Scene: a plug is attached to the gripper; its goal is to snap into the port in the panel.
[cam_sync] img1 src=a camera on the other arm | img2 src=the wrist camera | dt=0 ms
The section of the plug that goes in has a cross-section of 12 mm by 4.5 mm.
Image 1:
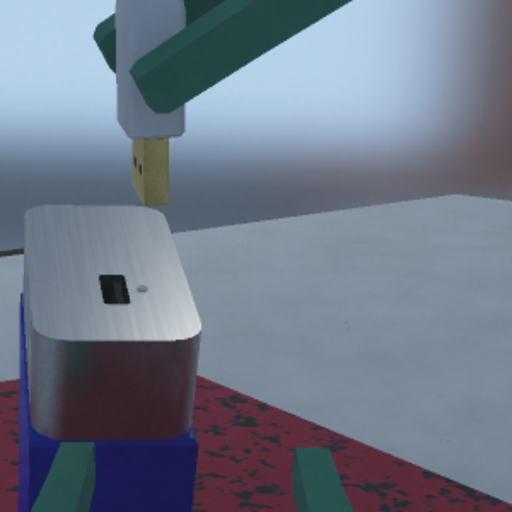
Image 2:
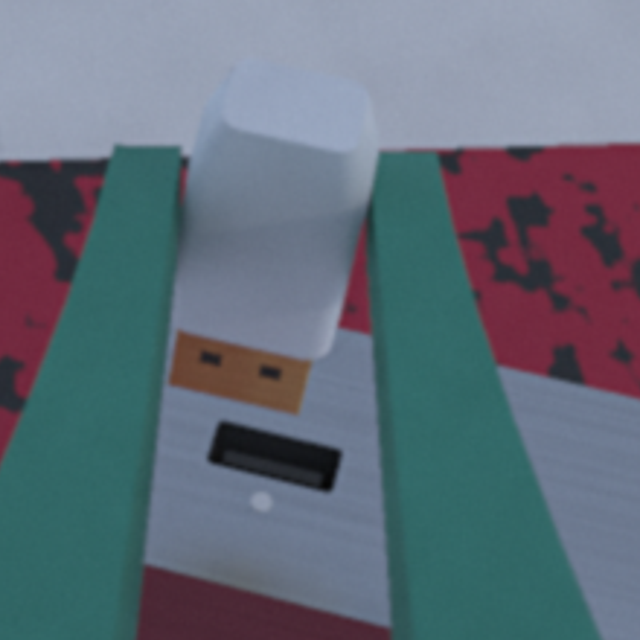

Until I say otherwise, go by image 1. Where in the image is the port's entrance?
[114, 289]
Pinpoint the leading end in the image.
[150, 195]
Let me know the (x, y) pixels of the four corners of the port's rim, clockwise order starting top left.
[98, 274], [124, 275], [131, 304], [103, 304]
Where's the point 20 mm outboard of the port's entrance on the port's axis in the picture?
[120, 189]
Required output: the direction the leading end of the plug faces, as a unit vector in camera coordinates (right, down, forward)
[0.02, 0.88, 0.48]
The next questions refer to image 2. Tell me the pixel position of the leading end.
[237, 381]
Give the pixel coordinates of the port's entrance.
[274, 456]
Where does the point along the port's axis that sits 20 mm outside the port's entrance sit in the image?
[283, 343]
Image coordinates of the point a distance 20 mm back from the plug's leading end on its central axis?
[266, 245]
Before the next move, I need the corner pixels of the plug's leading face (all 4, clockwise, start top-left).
[177, 346], [307, 377], [299, 417], [166, 386]
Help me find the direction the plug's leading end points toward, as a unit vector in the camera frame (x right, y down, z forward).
[-0.08, 0.65, 0.75]
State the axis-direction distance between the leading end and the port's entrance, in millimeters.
20.1
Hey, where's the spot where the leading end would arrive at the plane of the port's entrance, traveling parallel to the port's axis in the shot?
[231, 493]
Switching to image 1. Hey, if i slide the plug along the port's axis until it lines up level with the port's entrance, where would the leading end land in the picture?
[143, 296]
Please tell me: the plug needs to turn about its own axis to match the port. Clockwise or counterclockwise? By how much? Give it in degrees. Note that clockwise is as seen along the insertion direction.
4° clockwise
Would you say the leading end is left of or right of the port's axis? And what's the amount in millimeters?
5.5 mm right
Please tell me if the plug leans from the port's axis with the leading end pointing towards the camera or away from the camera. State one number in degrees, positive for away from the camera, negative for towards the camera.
-4
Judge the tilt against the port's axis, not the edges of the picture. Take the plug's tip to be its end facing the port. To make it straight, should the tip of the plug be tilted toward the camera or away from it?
The tip should be tilted 4° away from the camera.
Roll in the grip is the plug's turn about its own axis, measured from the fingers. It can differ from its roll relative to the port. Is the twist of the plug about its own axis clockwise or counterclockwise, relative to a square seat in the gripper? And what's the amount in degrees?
9° clockwise
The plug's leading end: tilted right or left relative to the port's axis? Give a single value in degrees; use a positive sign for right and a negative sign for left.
4
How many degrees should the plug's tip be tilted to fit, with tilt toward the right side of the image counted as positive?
-4°
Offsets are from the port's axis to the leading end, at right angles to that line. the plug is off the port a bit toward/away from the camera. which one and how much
toward, 2.3 mm
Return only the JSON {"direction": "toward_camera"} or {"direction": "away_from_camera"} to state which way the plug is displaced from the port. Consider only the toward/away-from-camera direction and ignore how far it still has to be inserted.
{"direction": "toward_camera"}
